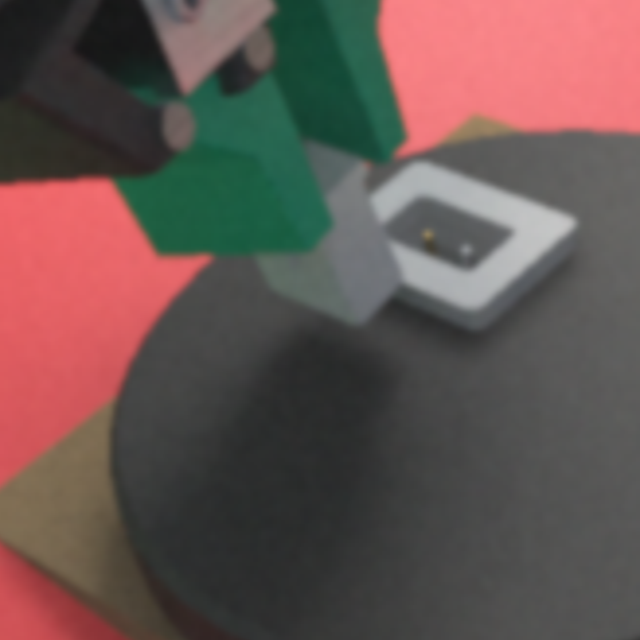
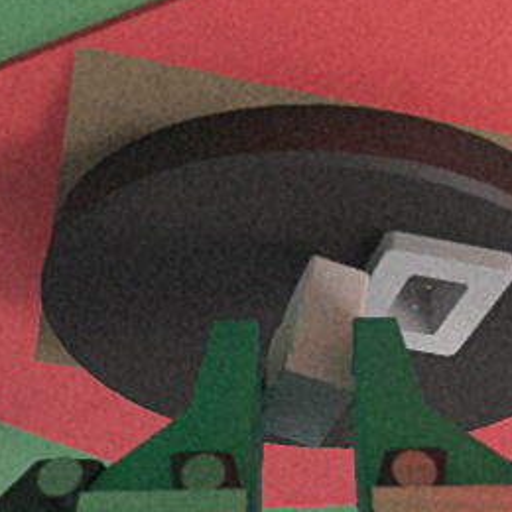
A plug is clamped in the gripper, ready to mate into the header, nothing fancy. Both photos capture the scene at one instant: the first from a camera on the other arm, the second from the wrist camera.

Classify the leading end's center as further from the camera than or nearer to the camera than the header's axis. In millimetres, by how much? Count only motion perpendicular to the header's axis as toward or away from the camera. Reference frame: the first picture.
nearer, 8 mm

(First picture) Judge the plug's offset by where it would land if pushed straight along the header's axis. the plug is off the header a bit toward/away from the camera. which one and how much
toward, 8 mm

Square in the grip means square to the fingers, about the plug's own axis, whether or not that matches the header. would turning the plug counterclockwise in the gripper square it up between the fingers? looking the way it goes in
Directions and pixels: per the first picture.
yes

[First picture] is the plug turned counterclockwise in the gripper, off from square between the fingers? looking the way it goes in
no

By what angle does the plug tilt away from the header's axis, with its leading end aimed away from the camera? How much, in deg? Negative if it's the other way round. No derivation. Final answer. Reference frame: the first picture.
+4.4

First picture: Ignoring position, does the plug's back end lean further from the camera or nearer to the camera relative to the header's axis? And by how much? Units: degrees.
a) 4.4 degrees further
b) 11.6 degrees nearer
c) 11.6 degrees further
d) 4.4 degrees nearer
d

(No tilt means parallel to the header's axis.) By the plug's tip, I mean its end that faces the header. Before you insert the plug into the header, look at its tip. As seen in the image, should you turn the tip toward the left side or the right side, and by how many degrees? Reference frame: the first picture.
The left side, 8.6 degrees

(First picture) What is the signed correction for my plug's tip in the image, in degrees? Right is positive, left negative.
-8.6°
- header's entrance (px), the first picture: (444, 232)
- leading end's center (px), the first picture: (337, 283)
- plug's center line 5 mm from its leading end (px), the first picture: (323, 253)
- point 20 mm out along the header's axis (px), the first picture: (416, 92)
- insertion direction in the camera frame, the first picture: [0.15, 0.81, 0.57]
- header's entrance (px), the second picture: (422, 306)
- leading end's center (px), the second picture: (326, 291)
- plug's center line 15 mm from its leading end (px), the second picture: (307, 385)
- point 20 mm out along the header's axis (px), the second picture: (429, 439)
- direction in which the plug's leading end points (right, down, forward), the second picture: [0.20, -0.63, 0.75]
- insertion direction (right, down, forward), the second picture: [0.06, -0.70, 0.71]
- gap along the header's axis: 2 mm
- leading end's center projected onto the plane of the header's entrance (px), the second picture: (326, 279)
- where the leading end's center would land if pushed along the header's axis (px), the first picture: (341, 297)
